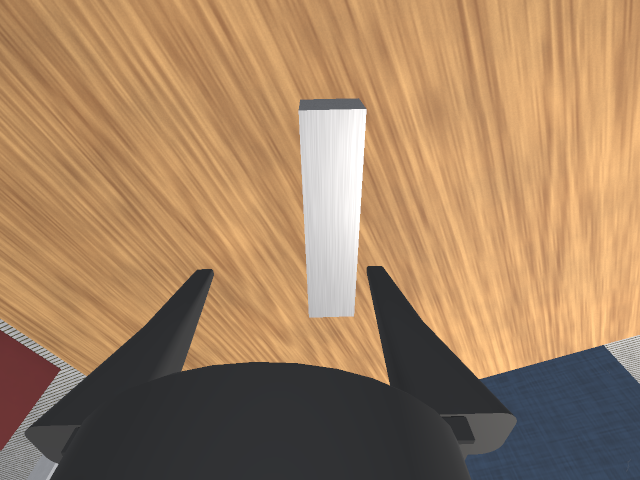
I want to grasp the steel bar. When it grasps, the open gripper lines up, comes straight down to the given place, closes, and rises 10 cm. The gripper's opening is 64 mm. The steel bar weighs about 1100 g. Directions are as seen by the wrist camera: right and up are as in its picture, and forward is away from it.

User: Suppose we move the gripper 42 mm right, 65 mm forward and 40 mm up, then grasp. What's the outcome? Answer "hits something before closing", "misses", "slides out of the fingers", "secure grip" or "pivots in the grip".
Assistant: hits something before closing

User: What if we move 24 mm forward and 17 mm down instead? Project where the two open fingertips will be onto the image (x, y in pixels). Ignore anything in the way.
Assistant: (229, 302) and (359, 299)

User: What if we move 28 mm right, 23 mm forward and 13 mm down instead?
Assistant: (285, 294) and (415, 291)

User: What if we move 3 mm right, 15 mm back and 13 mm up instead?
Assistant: (207, 241) and (380, 238)

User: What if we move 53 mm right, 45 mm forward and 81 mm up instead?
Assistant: (335, 118) and (449, 117)
